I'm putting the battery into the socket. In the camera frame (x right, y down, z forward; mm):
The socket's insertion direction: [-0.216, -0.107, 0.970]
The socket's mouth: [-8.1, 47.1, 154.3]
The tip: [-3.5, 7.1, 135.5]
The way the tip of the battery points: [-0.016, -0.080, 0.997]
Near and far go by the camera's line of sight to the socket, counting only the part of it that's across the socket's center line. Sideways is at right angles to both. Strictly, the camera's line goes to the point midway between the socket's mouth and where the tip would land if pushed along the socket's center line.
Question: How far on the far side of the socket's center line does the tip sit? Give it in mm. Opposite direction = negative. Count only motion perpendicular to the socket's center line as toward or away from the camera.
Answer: -35.5

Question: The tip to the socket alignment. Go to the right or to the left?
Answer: Left

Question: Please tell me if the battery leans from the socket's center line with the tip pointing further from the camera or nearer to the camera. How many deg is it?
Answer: 7.3 degrees further

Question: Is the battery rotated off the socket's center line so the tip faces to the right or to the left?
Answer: Right
